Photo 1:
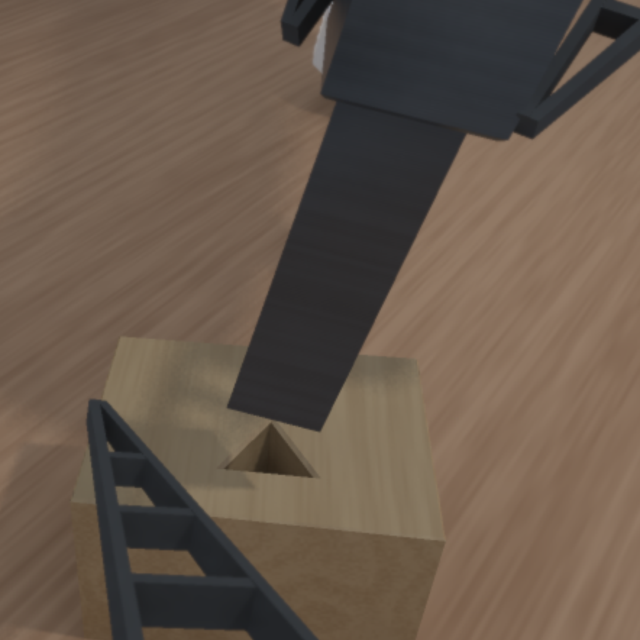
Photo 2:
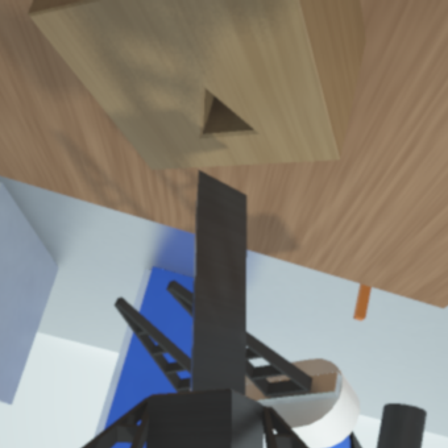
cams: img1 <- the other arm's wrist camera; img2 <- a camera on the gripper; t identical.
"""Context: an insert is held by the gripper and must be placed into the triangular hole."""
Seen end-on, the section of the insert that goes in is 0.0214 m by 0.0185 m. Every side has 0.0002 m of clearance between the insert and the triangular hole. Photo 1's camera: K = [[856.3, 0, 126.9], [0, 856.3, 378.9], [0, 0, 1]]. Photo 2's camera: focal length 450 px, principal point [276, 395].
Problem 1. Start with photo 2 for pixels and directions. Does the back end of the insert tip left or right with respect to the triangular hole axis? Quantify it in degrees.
right, 13 degrees

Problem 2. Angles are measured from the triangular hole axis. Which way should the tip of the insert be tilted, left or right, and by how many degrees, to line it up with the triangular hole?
Right, 13 degrees

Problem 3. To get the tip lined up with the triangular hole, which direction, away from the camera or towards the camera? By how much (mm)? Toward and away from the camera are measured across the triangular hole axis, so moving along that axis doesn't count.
towards, 6 mm

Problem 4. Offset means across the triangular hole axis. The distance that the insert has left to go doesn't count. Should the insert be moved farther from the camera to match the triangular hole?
No

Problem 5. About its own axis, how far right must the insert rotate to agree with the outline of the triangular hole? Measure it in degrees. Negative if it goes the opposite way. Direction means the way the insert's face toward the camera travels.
-2
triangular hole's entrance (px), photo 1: [269, 452]
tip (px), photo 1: [275, 400]
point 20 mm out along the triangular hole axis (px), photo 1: [275, 391]
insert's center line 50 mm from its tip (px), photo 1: [350, 220]
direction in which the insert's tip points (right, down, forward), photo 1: [-0.16, 0.69, 0.71]
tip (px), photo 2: [213, 190]
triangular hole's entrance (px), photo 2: [220, 120]
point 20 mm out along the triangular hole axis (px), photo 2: [207, 167]
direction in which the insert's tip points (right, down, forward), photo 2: [-0.01, -0.98, 0.18]
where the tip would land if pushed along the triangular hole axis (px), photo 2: [229, 136]
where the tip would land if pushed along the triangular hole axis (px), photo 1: [267, 474]

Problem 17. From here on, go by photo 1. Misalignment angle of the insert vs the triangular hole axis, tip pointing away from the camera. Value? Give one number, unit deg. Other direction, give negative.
+5

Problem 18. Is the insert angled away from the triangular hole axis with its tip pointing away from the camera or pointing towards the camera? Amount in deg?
away, 5 degrees

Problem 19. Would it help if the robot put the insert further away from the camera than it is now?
Yes
